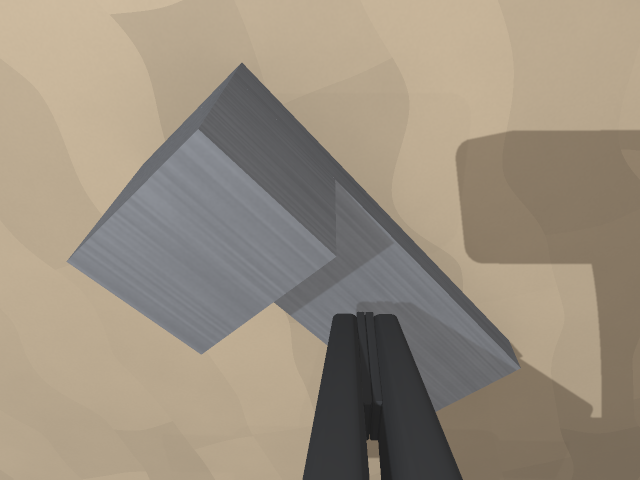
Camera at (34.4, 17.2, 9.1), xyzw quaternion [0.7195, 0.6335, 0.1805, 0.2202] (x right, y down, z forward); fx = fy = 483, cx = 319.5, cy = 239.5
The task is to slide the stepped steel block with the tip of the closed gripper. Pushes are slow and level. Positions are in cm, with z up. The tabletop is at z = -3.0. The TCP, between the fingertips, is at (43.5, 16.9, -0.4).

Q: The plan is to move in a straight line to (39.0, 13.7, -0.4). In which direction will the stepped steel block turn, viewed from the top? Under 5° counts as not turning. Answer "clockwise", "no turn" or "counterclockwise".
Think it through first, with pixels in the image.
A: The push goes from (363, 329) to (200, 195).
In the image, it goes mostly left.
The center of mass is at (301, 253). Projected to the push's height, it's at (298, 276).
The push's line passes through the center of mass.
Pushing left, through the center of mass, slides it with almost no turn.
Answer: no turn

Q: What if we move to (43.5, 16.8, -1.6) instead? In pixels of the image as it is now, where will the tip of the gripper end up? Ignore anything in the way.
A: (356, 301)

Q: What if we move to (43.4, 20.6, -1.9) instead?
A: (486, 279)
